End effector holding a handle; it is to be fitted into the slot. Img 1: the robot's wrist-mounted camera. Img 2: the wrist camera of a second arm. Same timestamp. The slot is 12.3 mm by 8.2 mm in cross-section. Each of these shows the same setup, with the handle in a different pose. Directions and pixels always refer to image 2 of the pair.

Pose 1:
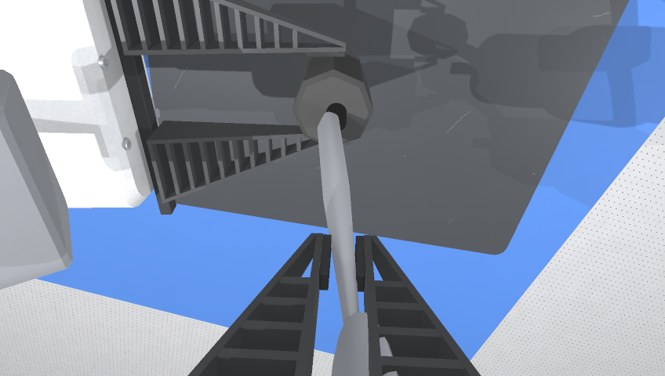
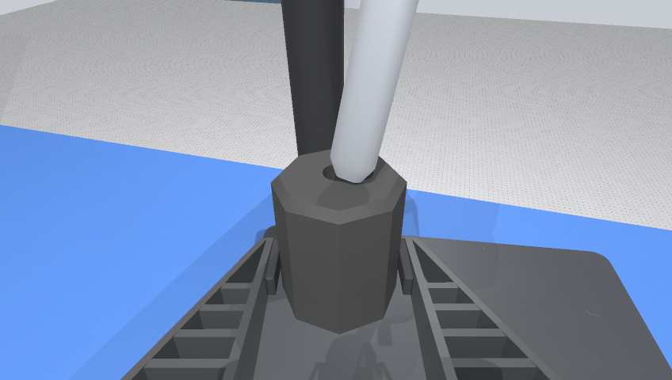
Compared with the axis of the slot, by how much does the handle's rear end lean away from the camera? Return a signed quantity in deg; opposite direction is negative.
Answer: 6
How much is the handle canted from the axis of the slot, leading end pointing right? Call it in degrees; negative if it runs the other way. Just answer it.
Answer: -11
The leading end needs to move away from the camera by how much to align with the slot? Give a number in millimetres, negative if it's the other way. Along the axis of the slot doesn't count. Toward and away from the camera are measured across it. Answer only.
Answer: 4
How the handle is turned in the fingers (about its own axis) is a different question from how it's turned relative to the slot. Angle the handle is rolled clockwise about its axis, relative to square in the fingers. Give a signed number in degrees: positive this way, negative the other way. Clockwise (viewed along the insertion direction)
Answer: 25
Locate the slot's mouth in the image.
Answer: (347, 172)
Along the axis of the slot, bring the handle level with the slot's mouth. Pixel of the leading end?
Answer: (349, 179)

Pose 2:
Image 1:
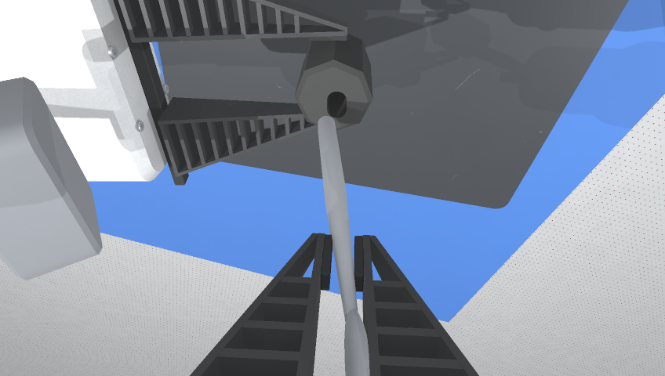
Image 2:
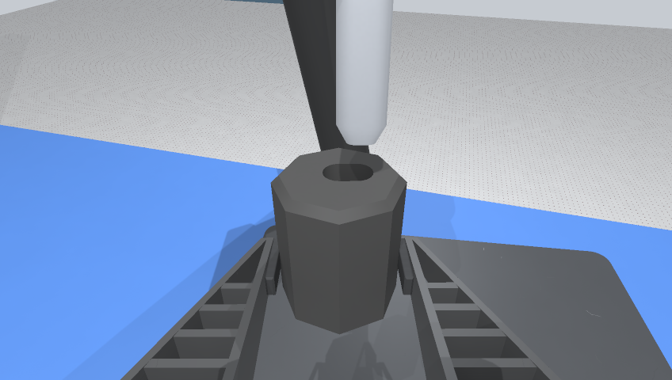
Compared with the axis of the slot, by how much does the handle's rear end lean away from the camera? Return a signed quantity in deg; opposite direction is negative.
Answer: 8
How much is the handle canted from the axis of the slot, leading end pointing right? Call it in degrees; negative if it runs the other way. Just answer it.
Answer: 0
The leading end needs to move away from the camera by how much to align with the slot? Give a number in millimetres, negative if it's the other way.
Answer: 4
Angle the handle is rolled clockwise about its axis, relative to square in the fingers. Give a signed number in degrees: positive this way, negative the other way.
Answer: -1
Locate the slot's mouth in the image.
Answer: (347, 172)
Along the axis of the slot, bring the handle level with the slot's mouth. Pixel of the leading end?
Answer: (359, 180)

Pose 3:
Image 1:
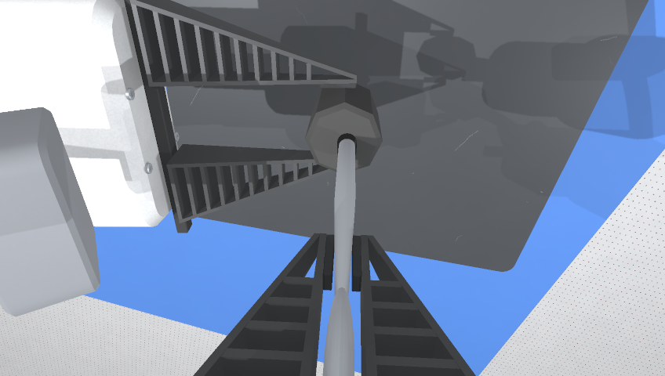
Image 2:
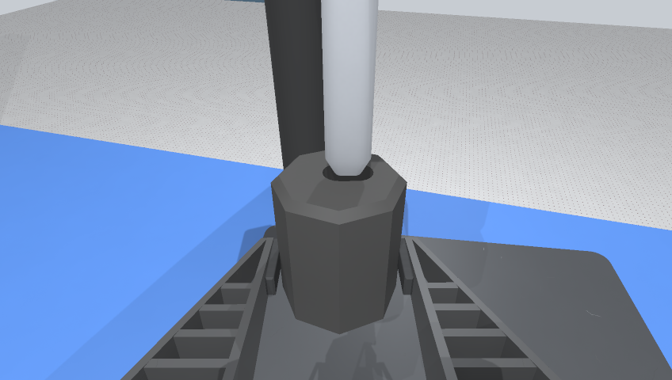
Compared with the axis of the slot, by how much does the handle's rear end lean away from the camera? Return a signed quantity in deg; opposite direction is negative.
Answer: 0
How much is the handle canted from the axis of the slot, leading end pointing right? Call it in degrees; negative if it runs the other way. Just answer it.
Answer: 0
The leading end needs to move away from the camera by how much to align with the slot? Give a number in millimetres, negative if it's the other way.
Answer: 0
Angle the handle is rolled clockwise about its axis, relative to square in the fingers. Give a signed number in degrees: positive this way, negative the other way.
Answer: 0
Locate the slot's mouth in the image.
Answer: (347, 172)
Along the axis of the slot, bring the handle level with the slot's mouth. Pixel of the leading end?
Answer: (347, 172)

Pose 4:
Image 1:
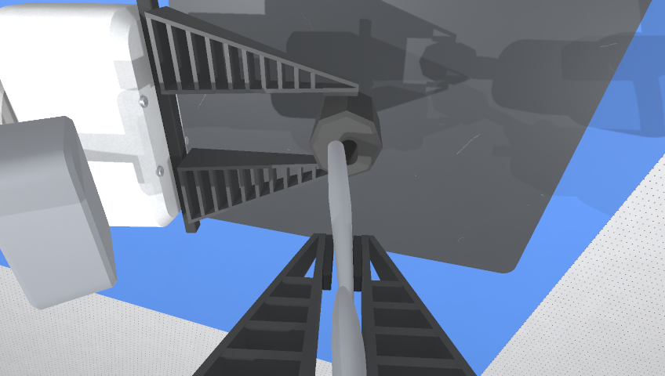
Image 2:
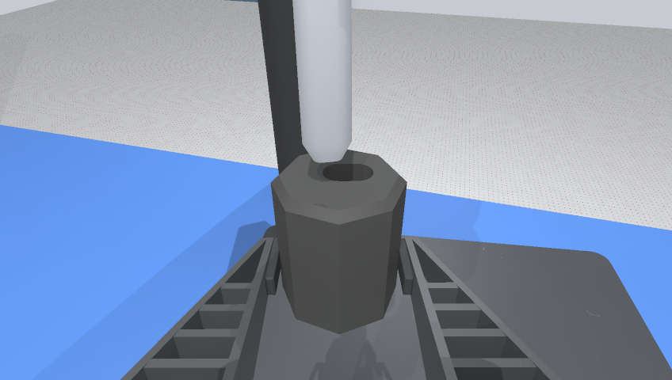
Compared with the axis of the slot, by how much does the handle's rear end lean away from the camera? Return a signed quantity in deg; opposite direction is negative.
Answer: 5
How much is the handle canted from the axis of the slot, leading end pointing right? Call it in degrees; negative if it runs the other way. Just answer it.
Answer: 1
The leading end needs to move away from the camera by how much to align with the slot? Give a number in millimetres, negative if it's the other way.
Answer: 5
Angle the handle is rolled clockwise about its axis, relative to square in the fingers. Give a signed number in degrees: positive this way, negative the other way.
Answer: -11
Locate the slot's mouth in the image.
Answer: (347, 172)
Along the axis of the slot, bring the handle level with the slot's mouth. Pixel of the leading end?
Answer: (328, 183)

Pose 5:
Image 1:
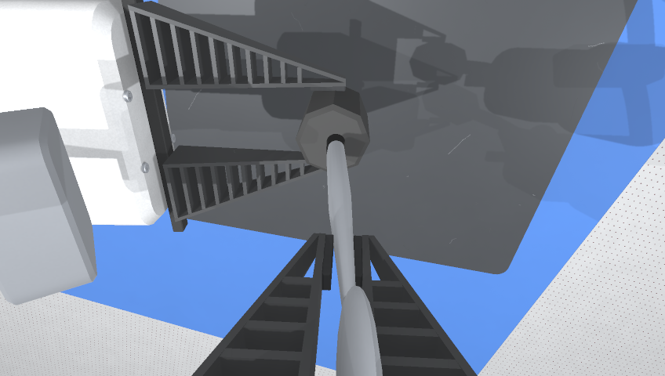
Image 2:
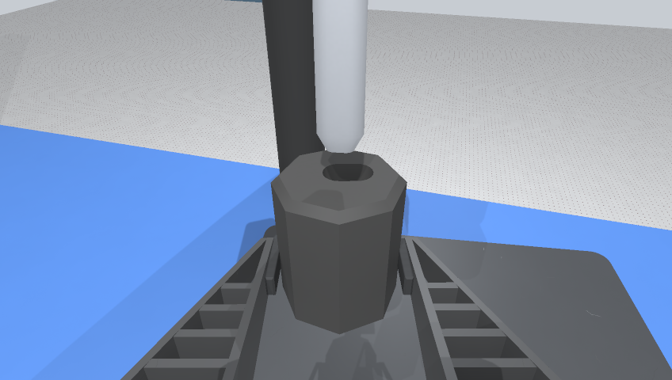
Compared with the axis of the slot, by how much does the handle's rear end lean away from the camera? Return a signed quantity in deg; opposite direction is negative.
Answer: 4
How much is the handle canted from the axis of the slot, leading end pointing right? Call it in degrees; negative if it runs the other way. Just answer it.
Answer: 0
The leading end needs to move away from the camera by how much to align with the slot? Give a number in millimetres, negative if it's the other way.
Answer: 0
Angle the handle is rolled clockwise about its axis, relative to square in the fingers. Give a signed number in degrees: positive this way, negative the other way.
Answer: 8
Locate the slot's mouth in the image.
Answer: (347, 172)
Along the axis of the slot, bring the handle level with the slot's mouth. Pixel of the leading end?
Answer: (340, 172)
